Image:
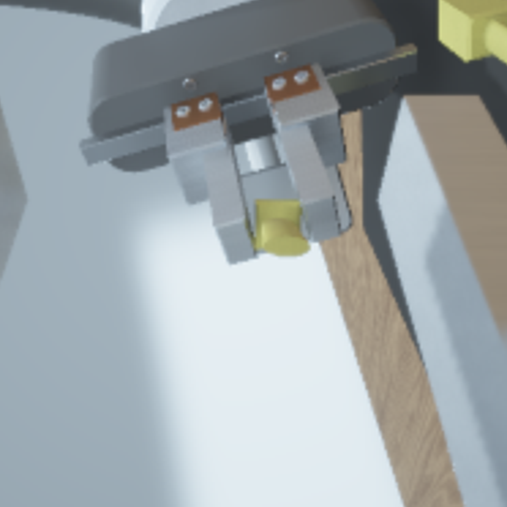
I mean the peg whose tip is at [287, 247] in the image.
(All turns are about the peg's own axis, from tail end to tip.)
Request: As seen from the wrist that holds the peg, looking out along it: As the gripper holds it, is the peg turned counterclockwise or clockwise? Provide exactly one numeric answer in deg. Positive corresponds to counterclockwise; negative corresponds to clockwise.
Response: 16

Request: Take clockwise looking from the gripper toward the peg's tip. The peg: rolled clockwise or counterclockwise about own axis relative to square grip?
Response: Counterclockwise

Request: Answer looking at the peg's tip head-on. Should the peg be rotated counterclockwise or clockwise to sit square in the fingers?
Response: Counterclockwise

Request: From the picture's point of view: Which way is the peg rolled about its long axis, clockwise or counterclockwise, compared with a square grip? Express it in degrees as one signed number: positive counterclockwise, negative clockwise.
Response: -16
